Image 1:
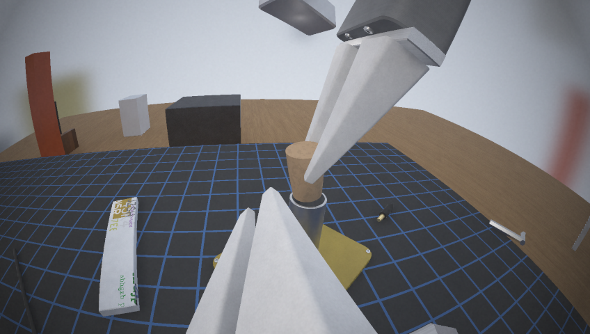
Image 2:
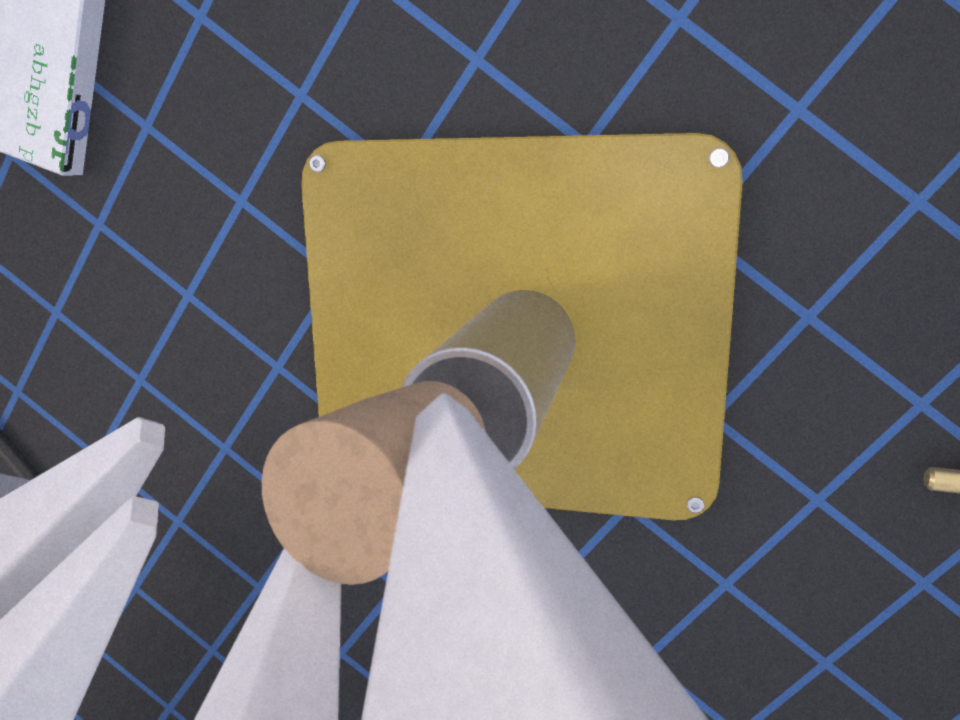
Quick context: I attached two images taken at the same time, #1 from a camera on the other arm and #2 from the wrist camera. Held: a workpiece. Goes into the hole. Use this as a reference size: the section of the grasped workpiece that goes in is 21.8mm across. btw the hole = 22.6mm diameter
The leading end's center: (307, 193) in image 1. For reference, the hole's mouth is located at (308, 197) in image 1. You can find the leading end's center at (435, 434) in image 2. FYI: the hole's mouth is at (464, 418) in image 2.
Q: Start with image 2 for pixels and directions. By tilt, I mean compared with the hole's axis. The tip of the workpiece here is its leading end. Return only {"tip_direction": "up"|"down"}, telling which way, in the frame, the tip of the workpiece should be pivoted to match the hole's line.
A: {"tip_direction": "up"}

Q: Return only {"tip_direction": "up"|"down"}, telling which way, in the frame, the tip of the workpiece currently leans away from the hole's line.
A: {"tip_direction": "down"}

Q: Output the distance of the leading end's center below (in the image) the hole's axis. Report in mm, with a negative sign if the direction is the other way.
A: 1.4

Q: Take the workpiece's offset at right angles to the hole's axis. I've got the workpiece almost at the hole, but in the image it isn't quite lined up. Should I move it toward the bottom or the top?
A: top

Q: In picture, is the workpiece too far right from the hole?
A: No

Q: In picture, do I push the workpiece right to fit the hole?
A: Yes

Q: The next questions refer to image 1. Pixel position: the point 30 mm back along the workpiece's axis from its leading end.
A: (305, 152)

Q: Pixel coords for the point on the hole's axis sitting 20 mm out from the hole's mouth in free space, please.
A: (311, 171)

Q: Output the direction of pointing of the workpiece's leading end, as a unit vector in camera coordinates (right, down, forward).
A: [0.08, 0.86, 0.51]

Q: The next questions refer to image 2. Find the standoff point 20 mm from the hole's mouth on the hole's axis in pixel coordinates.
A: (431, 461)

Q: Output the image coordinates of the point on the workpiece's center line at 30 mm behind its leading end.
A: (339, 499)

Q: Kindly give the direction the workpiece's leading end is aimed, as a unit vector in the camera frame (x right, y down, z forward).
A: [0.38, -0.20, 0.90]

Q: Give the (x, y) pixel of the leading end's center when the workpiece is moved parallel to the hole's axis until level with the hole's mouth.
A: (444, 423)

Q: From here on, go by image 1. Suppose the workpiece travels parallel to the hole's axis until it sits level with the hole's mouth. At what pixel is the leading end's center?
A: (306, 200)

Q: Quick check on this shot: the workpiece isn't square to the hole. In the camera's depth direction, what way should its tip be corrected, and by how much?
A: Toward the camera, 6°

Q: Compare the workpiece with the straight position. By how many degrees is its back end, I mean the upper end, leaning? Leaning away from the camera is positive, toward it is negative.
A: -6°
